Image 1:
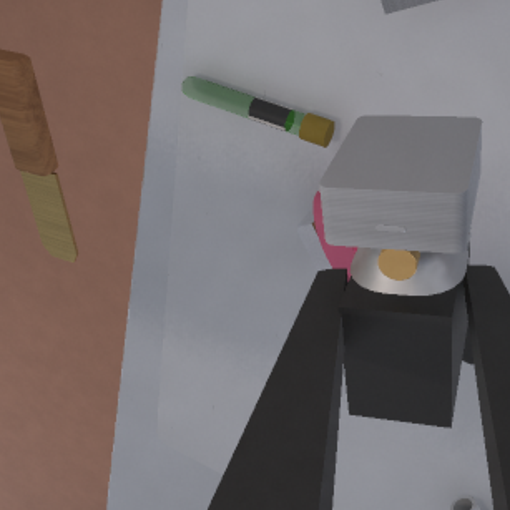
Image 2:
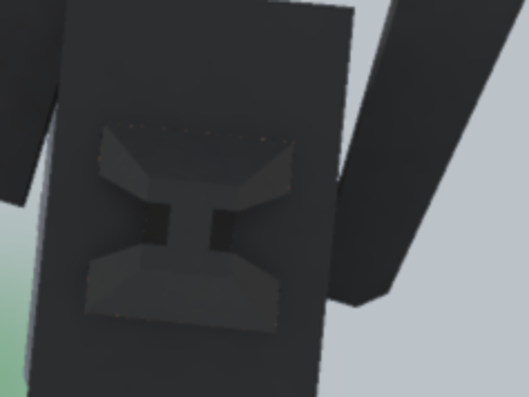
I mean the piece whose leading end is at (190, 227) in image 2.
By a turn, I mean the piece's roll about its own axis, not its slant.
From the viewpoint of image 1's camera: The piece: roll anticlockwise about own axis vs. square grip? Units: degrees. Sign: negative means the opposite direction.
-11
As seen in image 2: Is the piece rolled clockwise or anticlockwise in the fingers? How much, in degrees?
11 degrees anticlockwise
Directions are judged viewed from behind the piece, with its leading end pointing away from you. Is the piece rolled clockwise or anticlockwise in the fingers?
Clockwise
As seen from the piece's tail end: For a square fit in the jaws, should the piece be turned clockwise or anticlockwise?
Anticlockwise
